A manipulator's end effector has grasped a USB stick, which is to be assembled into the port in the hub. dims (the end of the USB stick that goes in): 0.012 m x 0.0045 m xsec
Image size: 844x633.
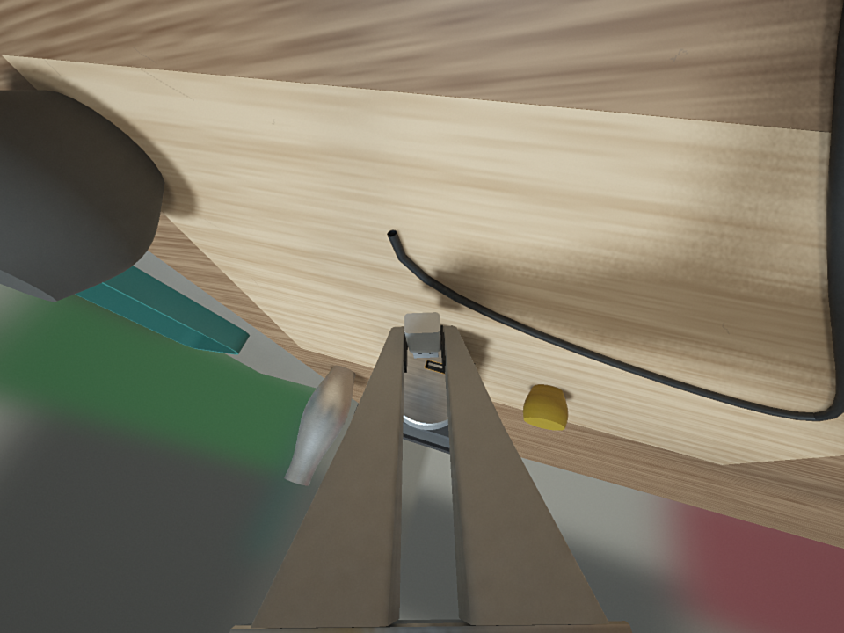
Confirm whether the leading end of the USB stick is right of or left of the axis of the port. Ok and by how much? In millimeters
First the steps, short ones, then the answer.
Tip at (426, 353), port at (436, 366)
Gap along the axis ≈ 21.8 mm
Pushed straight in, it lands at (425, 367)
Its miss has a component of 10.7 px left
Scale that way ≈ 1.81 px/mm
Offset = 10.7 / 1.81 = 5.9 mm
So: left, 5.9 mm
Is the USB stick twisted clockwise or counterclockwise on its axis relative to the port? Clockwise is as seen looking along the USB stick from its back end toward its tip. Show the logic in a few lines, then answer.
Across its tip, its midline runs from (413, 354) to (438, 353)
Matched to the port, that would run from (414, 350) to (437, 356)
So it's rolled about 17° counterclockwise
So: counterclockwise
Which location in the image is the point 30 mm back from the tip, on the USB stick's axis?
(422, 325)
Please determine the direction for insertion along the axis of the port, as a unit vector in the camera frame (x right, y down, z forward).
[0.00, 0.47, 0.88]
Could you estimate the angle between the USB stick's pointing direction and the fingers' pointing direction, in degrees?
76°
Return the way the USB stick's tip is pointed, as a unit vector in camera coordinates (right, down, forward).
[0.06, 0.48, 0.87]
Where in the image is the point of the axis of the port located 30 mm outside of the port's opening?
(439, 346)
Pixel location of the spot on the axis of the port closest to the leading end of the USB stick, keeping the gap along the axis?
(438, 352)
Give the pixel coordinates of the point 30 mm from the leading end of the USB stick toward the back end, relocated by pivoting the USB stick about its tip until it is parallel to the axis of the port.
(426, 326)
